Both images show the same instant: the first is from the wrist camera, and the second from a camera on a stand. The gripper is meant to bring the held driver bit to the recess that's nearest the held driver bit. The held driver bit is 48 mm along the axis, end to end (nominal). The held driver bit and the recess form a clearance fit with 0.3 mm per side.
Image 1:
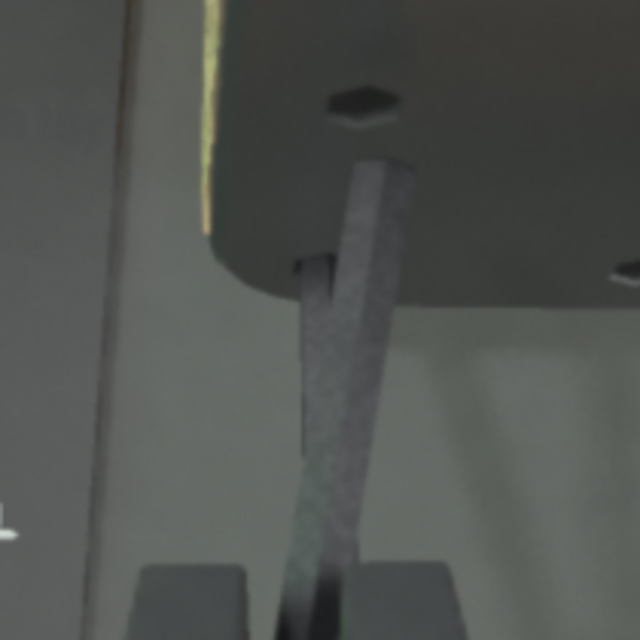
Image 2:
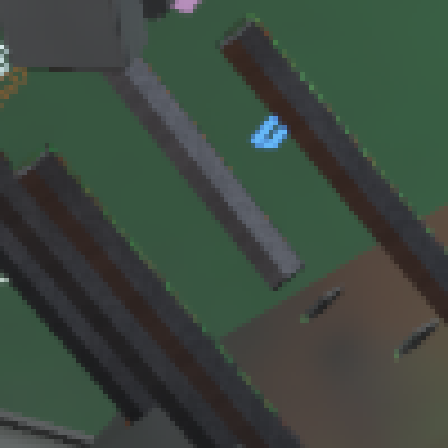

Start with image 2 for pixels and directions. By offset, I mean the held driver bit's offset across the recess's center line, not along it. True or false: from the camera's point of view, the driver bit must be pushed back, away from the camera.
True
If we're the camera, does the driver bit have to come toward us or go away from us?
away from us
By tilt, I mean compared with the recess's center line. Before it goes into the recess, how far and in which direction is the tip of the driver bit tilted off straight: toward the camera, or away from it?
11° toward the camera
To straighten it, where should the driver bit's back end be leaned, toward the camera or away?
It should be leaned toward the camera.
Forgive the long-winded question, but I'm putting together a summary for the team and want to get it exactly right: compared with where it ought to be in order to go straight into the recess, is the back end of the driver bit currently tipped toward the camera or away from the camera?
Away
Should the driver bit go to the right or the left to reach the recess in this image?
The right
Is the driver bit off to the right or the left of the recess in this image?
The left
